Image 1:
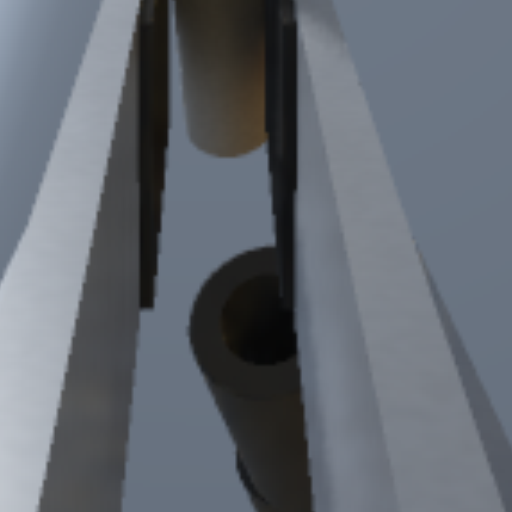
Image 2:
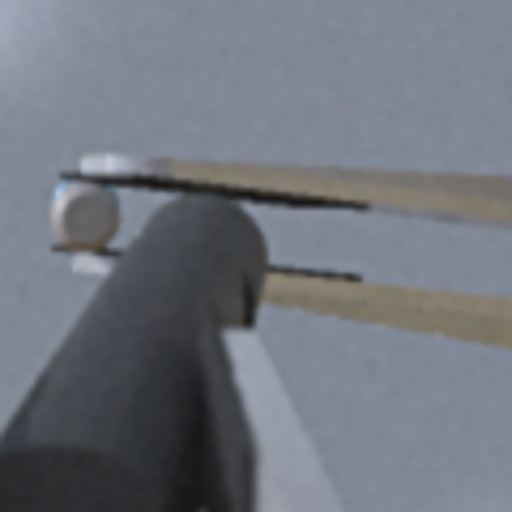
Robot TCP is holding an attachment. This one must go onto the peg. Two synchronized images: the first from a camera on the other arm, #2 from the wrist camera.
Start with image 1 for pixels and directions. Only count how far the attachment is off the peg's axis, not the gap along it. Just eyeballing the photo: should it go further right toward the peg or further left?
It should go further left.
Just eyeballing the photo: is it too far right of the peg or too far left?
It's too far right.
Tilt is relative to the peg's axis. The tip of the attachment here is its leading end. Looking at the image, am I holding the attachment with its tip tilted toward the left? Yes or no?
Yes
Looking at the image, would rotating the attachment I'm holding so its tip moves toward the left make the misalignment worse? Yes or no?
Yes
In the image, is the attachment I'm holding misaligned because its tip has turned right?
No
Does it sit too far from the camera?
No.
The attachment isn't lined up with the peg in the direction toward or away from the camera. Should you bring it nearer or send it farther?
Farther
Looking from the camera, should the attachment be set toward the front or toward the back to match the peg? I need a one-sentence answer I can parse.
It should be set toward the back.
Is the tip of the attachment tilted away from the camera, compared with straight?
No
